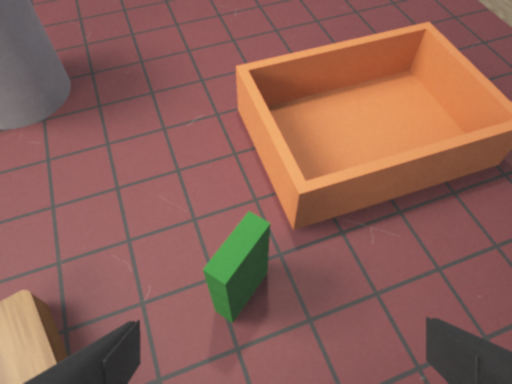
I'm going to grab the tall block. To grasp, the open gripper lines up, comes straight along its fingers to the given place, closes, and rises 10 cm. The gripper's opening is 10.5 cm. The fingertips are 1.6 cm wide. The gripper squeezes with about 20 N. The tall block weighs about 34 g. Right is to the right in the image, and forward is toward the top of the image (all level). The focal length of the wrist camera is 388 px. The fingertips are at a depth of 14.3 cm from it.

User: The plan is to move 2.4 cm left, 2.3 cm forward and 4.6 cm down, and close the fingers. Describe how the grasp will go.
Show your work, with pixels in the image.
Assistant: Open fingertips: (122, 315) and (332, 313)
Their height above the table: 5.1 cm
Way in: clear.
Between the pads: nothing. They close 0.4 cm to the side of it.
Answer: The fingers miss it, and close on air.

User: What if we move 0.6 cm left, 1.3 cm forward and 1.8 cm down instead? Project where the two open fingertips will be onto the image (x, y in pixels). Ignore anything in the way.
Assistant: (142, 319) and (389, 316)

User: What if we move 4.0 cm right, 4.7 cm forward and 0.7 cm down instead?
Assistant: (250, 235) and (484, 233)

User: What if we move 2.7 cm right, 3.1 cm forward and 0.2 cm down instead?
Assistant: (218, 264) and (470, 262)
